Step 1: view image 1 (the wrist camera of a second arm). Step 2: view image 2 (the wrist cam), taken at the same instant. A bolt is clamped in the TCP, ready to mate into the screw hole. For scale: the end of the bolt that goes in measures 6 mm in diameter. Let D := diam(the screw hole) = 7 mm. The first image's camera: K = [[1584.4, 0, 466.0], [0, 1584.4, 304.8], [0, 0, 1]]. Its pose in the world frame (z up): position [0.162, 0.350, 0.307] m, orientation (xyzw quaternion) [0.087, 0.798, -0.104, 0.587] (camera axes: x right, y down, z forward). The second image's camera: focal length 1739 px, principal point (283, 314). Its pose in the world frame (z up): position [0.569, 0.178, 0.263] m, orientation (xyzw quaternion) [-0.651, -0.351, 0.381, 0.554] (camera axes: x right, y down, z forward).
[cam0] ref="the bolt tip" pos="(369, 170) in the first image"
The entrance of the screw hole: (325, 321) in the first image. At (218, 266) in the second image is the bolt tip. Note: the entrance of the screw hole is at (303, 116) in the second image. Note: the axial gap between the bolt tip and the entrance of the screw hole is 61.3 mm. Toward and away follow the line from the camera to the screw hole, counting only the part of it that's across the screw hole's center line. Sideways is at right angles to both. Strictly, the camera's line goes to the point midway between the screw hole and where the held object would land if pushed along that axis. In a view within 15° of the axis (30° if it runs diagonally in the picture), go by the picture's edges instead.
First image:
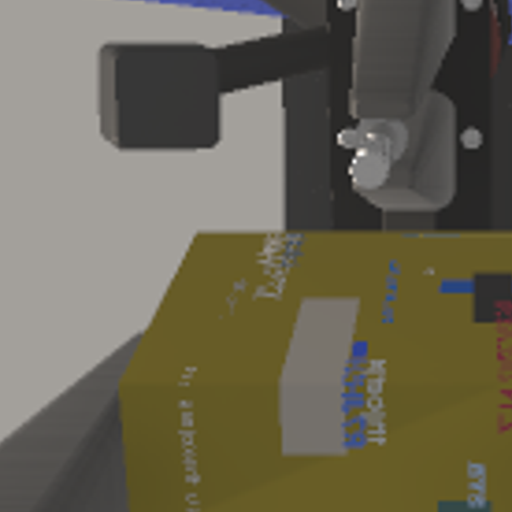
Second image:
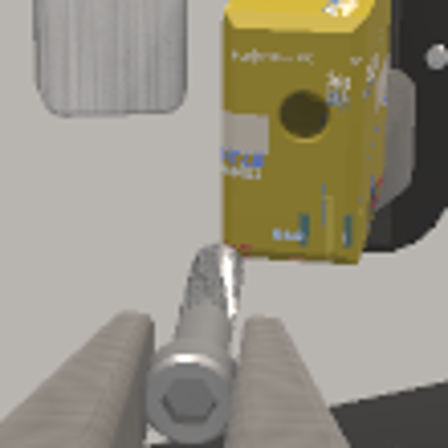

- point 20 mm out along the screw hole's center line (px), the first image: (337, 268)
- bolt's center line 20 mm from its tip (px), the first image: (376, 150)
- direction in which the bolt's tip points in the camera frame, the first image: [-0.01, 0.26, -0.97]
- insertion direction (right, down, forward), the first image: [0.00, 0.35, -0.94]
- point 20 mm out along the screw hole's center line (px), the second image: (285, 153)
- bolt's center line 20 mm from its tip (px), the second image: (203, 332)
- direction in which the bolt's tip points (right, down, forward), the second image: [0.04, -0.36, 0.93]
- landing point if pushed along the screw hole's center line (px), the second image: (290, 128)
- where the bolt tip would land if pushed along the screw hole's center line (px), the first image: (340, 306)
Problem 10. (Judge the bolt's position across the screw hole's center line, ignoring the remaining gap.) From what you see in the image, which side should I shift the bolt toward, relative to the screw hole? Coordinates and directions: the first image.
The left
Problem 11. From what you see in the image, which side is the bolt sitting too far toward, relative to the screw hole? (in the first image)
The right
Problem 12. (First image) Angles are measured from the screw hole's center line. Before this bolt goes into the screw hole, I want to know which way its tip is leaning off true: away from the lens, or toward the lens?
Toward the lens
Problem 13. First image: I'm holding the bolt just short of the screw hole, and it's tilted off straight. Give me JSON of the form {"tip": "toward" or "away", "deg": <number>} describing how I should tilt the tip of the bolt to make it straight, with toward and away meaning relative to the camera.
{"tip": "away", "deg": 5}
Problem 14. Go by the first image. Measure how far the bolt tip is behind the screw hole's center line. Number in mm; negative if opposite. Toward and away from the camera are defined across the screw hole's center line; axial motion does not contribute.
-2.4
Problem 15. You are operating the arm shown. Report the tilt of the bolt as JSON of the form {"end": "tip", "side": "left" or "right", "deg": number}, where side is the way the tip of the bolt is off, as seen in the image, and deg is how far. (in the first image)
{"end": "tip", "side": "left", "deg": 2}
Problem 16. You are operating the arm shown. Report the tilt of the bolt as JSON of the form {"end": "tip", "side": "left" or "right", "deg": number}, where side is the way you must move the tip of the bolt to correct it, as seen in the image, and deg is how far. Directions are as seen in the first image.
{"end": "tip", "side": "right", "deg": 2}
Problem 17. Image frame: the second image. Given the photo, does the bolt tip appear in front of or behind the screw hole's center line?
behind
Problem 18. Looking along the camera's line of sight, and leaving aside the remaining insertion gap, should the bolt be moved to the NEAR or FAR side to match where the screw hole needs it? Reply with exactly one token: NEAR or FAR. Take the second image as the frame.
NEAR
